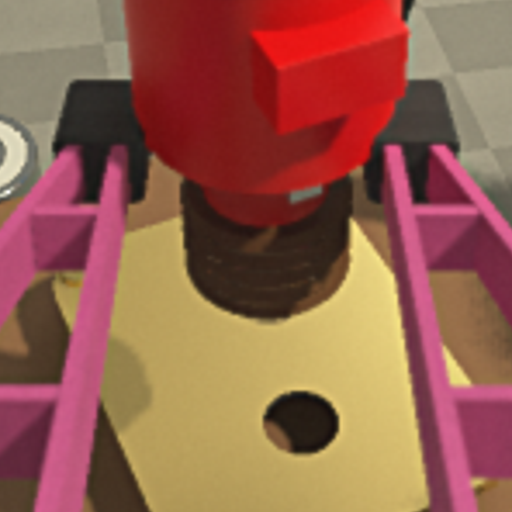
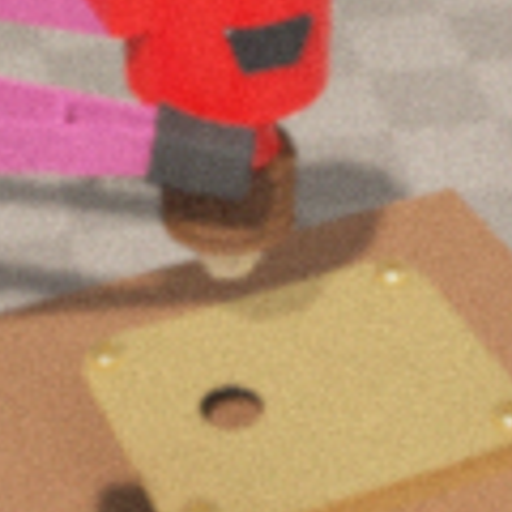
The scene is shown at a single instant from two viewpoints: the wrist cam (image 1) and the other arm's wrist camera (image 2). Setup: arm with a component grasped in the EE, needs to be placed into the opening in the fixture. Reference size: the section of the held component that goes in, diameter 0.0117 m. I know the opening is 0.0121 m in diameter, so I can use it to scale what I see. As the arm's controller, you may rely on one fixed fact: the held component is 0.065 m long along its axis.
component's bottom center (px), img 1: (268, 303)
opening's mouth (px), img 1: (301, 422)
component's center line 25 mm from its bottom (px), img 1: (265, 176)
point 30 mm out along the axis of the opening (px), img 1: (306, 296)
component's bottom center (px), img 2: (228, 264)
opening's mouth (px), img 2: (231, 407)
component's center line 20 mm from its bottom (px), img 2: (227, 165)
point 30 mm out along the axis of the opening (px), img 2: (229, 277)
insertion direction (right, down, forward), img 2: [0.01, 0.75, 0.66]
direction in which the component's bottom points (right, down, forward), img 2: [0.00, 0.76, 0.65]
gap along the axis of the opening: 28.6 mm
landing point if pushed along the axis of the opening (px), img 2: (230, 386)
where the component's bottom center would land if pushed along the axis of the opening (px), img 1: (266, 423)
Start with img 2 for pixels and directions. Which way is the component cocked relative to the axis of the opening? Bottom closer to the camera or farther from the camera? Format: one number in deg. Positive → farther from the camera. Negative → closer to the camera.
-1
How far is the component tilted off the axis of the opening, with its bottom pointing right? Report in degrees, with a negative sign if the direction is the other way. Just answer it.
0
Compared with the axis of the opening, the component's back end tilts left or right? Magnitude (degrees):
0°
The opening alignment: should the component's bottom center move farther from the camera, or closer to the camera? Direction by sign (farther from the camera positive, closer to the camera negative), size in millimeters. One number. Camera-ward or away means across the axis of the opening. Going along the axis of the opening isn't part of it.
-5.4
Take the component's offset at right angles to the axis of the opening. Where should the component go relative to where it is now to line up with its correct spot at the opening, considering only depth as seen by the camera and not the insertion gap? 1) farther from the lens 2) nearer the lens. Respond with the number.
2
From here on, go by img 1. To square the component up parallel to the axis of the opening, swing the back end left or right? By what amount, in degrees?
1° right
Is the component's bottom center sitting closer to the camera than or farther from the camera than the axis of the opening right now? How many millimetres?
0.5 mm closer
